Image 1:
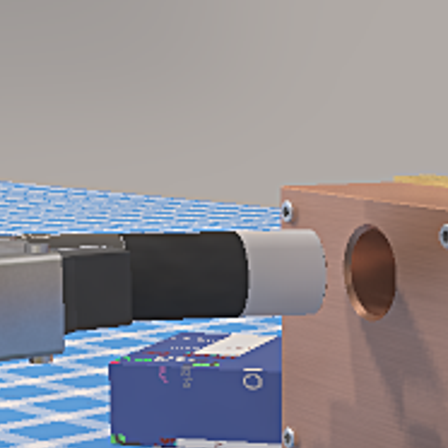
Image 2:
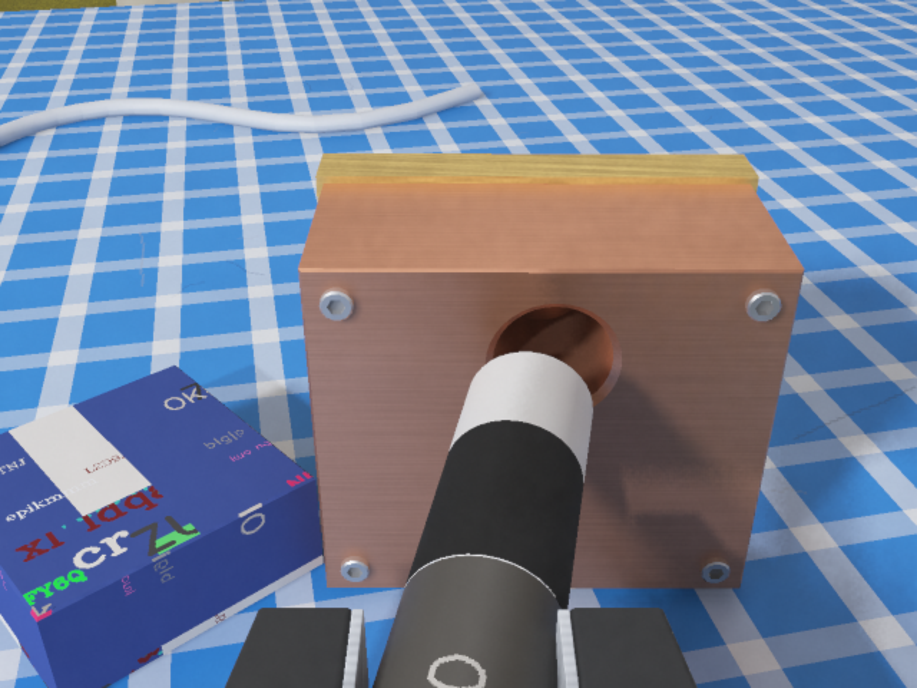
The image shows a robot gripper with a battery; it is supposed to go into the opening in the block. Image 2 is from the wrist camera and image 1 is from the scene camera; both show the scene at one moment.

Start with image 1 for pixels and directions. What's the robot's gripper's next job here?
Swing the battery's tail end 2.3 deg down in the image and 10.2 deg closer to the camera, pivoting on its leading end. Move the battery 1.0 mm down in the image and 4.3 mm closer to the camera. Then push it straight in.

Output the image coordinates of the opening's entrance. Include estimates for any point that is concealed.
[369, 272]

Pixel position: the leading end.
[312, 272]

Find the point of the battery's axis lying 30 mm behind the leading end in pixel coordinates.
[177, 276]

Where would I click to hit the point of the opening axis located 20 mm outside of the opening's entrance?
[290, 278]

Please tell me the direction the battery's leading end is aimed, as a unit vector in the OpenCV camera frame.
[0.90, -0.06, 0.43]

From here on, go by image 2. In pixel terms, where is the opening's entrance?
[553, 363]

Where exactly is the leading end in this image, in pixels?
[529, 404]

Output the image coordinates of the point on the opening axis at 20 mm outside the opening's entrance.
[564, 440]

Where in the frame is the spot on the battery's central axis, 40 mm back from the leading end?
[485, 600]

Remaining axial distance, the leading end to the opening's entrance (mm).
11.9 mm

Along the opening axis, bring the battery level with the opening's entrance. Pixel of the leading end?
[525, 361]

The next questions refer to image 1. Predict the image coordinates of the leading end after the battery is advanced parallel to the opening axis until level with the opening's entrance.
[358, 269]

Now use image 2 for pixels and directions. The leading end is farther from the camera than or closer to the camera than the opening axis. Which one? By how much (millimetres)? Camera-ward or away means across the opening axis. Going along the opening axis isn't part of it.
Closer, 1.0 mm

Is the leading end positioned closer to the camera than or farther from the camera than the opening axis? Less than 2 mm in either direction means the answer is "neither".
neither

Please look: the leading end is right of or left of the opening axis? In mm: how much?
Left, 4.3 mm

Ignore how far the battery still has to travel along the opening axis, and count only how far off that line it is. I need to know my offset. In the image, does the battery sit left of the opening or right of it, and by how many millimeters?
Left of it, 4.3 mm
